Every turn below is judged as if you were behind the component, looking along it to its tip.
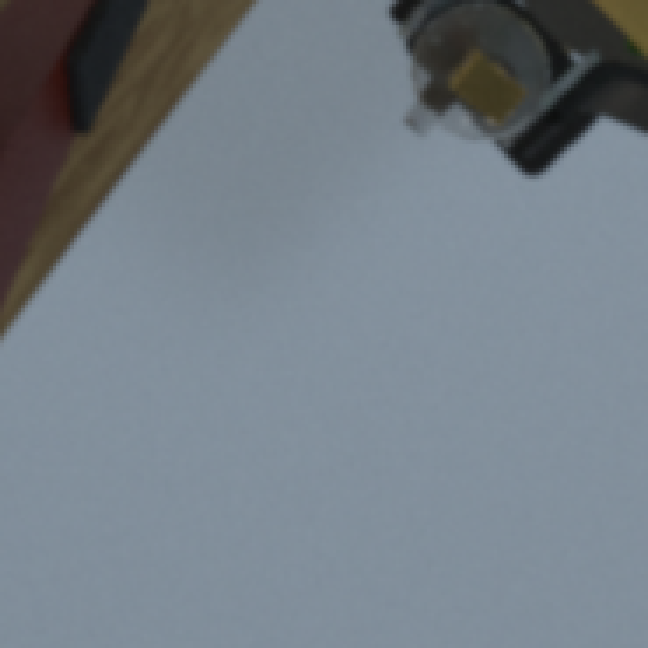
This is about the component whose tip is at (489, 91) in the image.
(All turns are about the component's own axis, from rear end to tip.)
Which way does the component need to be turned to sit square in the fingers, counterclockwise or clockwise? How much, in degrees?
6.5° counterclockwise
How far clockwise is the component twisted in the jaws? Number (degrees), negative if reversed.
6.5
